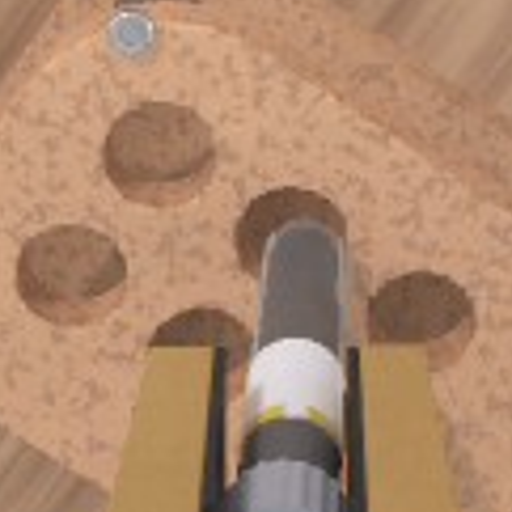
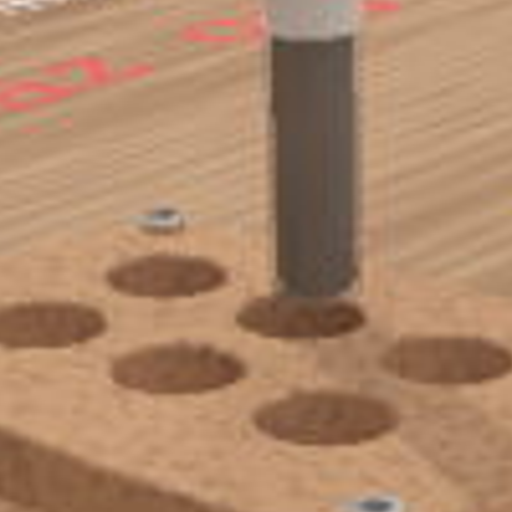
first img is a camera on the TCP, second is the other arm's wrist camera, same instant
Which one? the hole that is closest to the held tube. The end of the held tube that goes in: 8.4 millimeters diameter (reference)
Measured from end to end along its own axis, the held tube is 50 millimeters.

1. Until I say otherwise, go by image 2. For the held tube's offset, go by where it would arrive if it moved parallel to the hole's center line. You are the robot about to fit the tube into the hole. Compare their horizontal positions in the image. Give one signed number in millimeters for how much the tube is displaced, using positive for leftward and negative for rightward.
-1 mm
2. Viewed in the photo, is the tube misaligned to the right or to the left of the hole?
Right
